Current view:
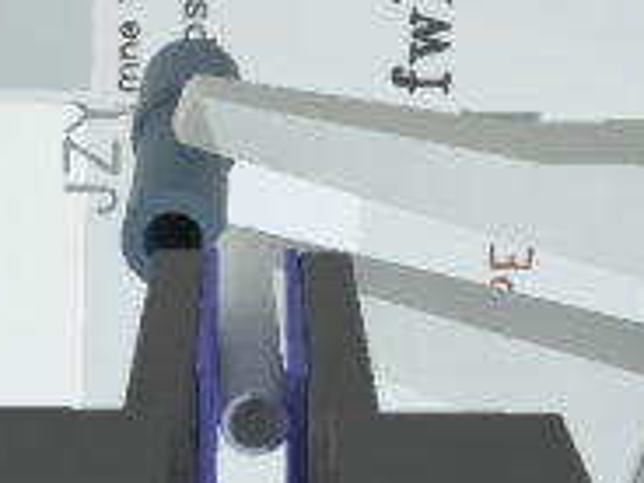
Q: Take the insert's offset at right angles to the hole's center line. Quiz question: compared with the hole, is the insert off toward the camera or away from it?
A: Toward it
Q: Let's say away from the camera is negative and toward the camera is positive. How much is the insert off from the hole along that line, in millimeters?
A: +4.6 mm
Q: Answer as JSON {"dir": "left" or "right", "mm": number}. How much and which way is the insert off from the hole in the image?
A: {"dir": "right", "mm": 7.8}
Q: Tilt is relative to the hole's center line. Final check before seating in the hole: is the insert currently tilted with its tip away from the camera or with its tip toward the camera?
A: It is tilted with its tip 2° away from the camera.
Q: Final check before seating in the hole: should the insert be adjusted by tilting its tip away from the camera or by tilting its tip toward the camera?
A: It should be adjusted by tilting its tip 2° toward the camera.
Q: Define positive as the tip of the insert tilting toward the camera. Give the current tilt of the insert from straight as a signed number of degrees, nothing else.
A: -2
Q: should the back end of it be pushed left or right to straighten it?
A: left
